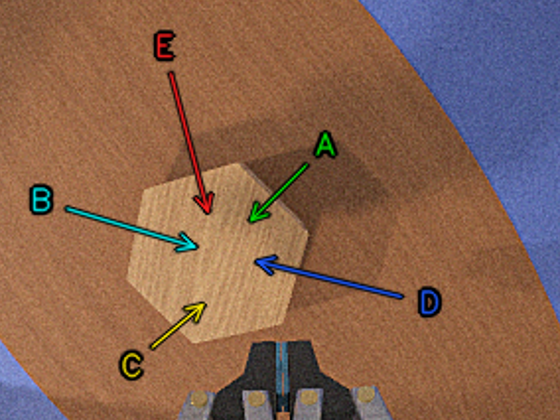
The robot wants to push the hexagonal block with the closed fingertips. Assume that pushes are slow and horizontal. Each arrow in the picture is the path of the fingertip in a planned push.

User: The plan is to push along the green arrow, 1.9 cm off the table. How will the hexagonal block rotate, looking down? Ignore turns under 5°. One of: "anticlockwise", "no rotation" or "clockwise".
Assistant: no rotation
